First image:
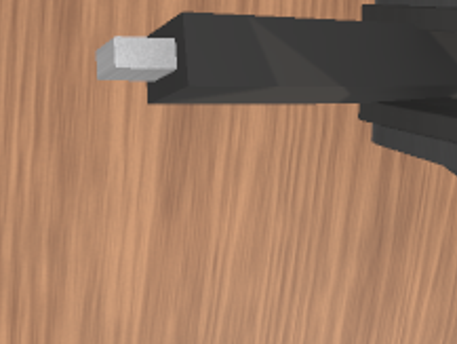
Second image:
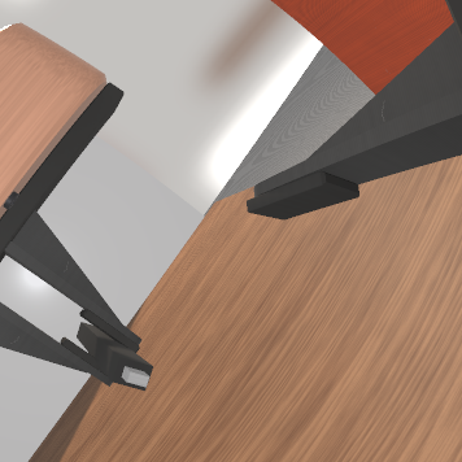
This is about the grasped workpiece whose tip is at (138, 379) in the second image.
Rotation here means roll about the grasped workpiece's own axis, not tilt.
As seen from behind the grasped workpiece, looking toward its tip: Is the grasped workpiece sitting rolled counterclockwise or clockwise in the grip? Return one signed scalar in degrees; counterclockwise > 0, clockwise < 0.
-19

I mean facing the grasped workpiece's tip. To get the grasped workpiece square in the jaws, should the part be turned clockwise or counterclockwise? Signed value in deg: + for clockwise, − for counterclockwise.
19

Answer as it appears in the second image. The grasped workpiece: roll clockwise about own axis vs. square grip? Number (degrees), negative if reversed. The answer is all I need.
-19

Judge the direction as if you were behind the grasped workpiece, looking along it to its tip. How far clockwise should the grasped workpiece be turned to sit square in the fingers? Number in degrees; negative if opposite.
-19

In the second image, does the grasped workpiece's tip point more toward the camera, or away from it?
toward
